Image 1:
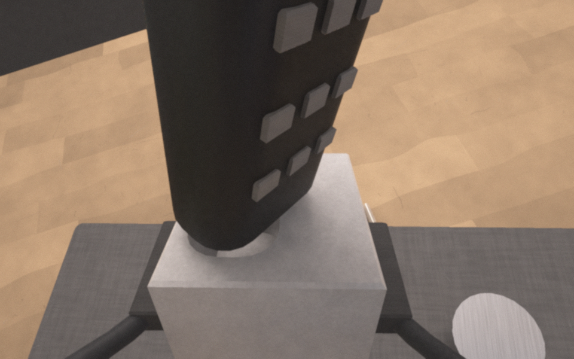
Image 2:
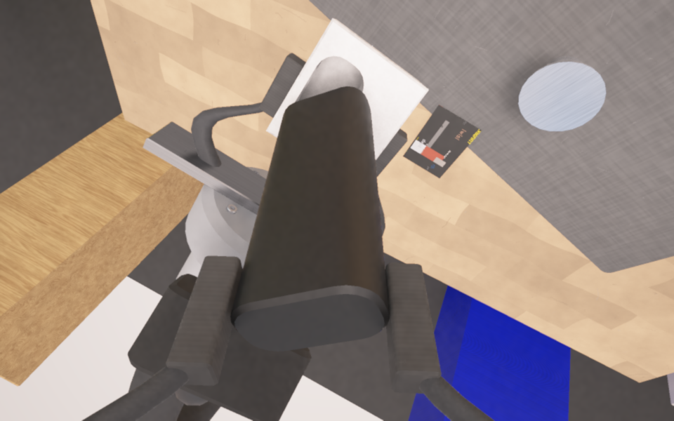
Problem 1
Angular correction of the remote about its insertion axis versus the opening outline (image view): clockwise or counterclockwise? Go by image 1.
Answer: counterclockwise
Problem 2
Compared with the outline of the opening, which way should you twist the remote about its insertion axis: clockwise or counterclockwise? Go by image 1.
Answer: Twist it counterclockwise.
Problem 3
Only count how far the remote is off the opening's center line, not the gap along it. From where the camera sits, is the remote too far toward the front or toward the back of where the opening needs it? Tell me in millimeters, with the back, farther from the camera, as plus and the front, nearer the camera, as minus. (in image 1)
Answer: -3.6 mm
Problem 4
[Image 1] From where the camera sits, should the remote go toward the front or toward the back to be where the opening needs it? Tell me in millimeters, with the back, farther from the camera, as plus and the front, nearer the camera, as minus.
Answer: +3.6 mm
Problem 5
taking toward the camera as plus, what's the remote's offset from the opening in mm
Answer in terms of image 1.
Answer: +3.6 mm
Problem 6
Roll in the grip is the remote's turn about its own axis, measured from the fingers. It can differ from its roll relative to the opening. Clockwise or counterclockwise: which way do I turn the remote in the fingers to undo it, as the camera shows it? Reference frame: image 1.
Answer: clockwise
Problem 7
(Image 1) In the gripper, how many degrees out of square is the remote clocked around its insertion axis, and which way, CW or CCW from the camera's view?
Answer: 21° CCW
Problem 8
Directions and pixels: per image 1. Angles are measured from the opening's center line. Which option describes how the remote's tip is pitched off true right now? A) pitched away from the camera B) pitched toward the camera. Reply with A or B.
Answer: A
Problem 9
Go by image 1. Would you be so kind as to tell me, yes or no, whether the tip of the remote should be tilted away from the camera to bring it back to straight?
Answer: No
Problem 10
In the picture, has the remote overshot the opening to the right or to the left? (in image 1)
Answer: It has overshot to the right.
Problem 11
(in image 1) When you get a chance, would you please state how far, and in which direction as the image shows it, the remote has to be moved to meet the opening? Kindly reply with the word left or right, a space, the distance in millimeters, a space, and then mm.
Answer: left 2.3 mm
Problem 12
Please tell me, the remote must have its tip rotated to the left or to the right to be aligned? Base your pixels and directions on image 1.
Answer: To the right.
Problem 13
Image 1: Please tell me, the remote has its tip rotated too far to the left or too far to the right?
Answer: Too far to the left.
